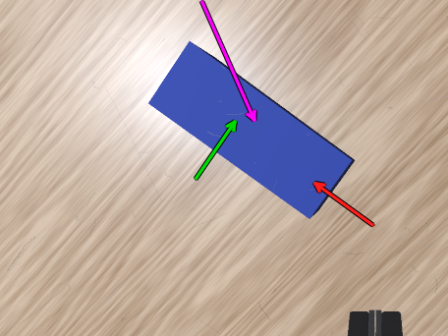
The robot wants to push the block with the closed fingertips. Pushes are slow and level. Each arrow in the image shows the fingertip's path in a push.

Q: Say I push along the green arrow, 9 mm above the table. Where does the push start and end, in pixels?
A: From (196, 178) to (234, 121)

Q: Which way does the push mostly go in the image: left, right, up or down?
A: up

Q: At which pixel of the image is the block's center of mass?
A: (260, 134)

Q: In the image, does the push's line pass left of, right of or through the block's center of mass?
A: Left of it

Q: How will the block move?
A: It slides, and turns clockwise by about 25° (seen from above).
